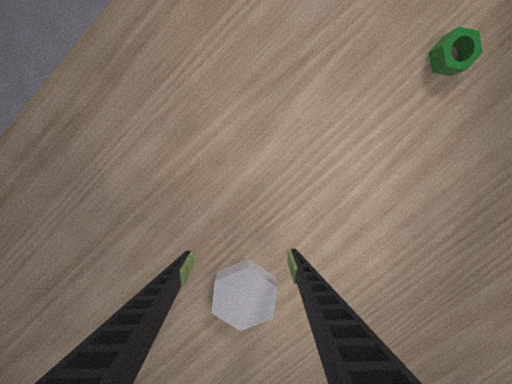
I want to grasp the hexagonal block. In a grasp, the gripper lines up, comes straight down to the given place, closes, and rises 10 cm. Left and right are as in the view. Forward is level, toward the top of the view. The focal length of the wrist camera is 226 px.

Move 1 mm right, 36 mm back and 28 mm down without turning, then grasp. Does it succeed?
Yes

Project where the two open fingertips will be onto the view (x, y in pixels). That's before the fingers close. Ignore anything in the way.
[206, 279] and [282, 277]

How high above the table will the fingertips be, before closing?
4 mm

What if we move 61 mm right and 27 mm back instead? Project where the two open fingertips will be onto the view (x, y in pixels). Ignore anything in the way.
[277, 290] and [365, 288]

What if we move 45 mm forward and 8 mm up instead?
[188, 200] and [290, 198]

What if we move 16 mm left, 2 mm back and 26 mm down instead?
[184, 245] and [264, 243]

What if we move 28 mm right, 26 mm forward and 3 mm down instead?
[233, 221] and [326, 220]

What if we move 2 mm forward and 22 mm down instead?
[201, 242] and [283, 240]
